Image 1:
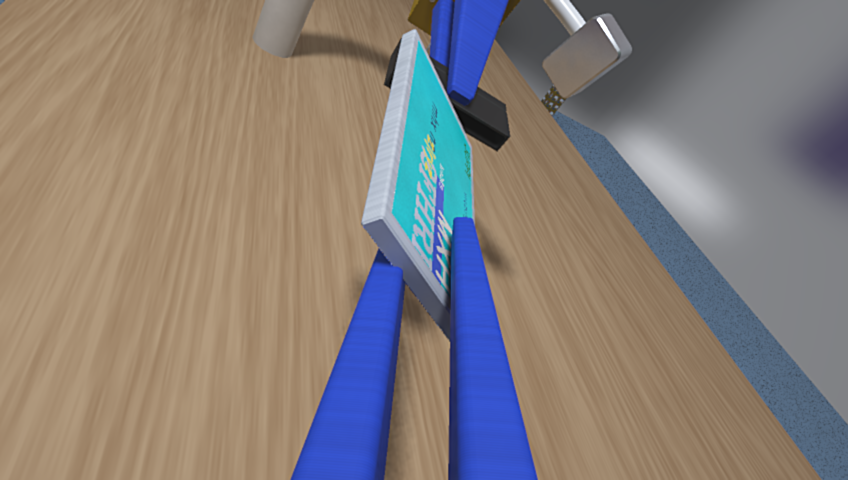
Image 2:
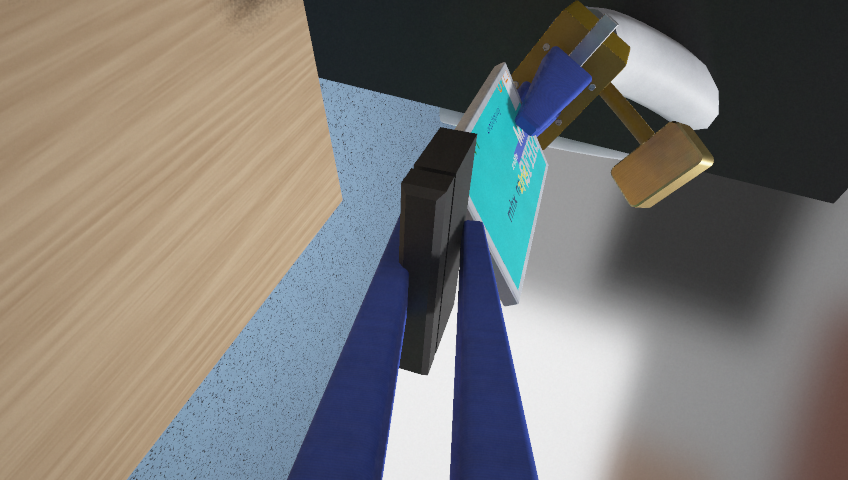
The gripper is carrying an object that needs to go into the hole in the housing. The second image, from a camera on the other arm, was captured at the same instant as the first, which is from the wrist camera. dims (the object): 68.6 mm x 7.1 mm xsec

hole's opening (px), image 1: (449, 111)
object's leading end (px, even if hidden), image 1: (440, 96)
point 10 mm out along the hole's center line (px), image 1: (448, 121)
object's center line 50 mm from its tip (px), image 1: (436, 152)
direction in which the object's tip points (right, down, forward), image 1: [0.06, -0.70, 0.71]
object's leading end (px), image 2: (476, 241)
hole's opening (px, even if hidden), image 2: (448, 226)
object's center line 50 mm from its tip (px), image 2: (499, 180)
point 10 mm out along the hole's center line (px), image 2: (455, 211)
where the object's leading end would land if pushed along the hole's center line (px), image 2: (470, 257)
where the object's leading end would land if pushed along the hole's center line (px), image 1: (440, 86)
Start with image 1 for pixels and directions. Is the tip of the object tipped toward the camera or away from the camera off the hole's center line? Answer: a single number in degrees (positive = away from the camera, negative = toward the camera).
0
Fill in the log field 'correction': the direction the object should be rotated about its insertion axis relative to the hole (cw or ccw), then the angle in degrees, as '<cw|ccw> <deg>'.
ccw 33
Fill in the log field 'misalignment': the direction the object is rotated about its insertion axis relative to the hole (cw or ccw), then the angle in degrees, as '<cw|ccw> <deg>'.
cw 33
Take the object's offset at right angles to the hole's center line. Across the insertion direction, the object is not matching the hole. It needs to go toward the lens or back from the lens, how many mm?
Back from the lens, 14.3 mm.
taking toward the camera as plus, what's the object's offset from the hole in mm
+14.3 mm
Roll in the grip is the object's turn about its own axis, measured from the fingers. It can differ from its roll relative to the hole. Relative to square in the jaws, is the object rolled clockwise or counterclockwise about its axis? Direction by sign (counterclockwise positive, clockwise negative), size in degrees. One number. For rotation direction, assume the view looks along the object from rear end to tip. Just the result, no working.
+28
